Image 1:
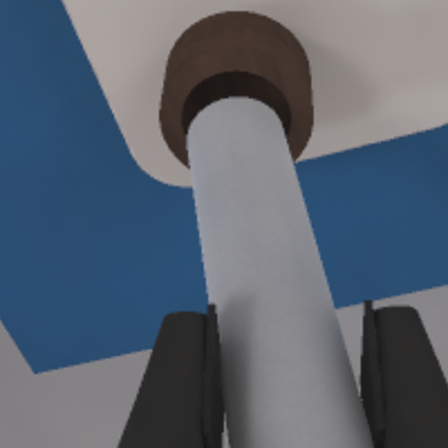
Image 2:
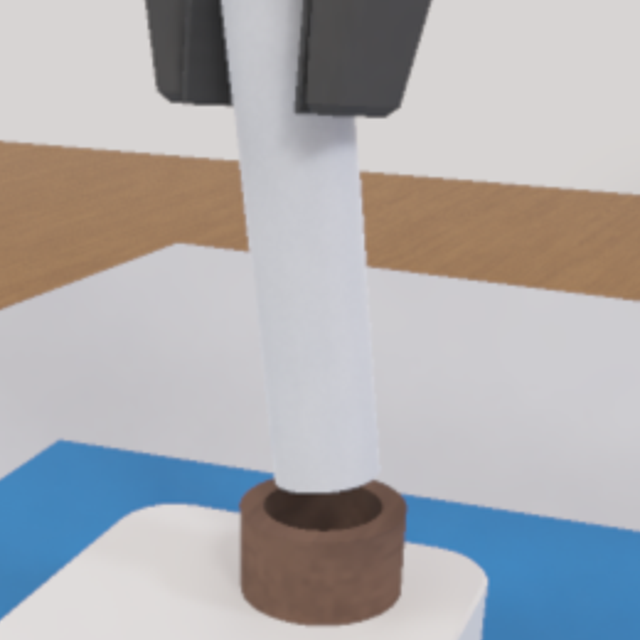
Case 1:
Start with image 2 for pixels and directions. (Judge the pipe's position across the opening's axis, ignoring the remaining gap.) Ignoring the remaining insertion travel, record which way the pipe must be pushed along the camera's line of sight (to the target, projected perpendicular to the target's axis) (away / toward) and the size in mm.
Toward, 0.7 mm
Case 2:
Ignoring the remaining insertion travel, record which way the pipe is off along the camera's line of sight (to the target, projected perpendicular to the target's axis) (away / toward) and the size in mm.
Away, 0.7 mm
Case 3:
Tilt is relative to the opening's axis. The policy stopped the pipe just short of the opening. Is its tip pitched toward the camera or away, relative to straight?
Its tip is pitched toward the camera.
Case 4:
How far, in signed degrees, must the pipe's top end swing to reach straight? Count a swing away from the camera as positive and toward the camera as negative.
-4°
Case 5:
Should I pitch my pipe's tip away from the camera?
Yes.
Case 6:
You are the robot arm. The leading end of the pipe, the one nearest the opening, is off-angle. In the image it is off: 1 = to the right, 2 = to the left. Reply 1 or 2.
1
